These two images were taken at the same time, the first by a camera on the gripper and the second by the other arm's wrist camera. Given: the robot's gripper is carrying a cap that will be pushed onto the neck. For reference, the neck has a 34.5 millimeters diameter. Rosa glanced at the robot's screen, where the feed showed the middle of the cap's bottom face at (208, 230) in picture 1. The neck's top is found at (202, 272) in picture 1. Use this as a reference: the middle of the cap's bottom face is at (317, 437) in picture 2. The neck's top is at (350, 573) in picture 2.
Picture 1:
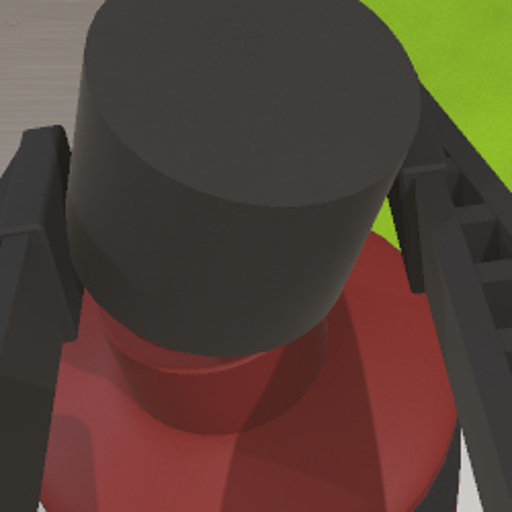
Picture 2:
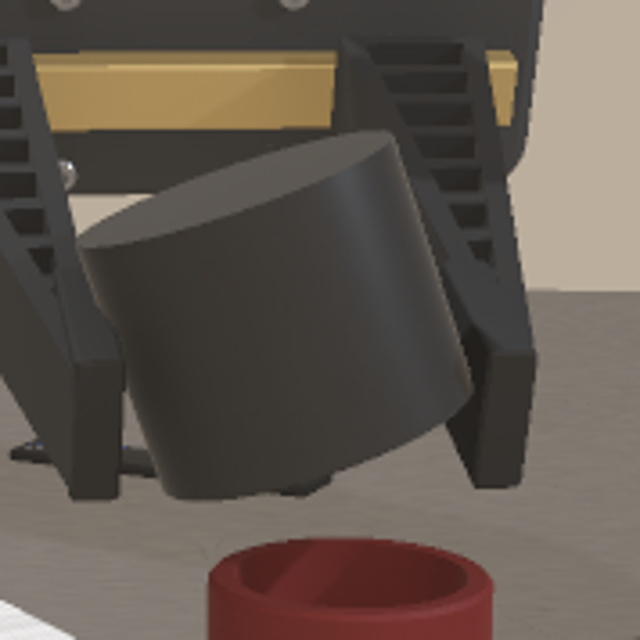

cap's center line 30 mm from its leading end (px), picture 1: (251, 81)
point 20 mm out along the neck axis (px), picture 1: (177, 187)
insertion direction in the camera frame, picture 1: [0.17, 0.65, 0.74]
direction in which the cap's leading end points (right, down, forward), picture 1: [-0.17, 0.62, 0.76]
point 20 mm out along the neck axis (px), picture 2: (354, 411)
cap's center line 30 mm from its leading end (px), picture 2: (238, 203)
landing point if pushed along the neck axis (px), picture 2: (315, 563)
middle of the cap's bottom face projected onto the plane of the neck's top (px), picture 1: (226, 296)

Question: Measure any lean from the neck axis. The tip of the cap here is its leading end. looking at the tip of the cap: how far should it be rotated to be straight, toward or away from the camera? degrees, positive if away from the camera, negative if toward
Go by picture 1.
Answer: -6°

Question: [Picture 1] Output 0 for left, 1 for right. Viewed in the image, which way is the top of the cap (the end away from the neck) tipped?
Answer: 1

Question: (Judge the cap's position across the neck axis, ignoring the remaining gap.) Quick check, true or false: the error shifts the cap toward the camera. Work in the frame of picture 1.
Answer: True

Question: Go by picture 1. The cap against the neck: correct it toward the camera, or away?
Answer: away
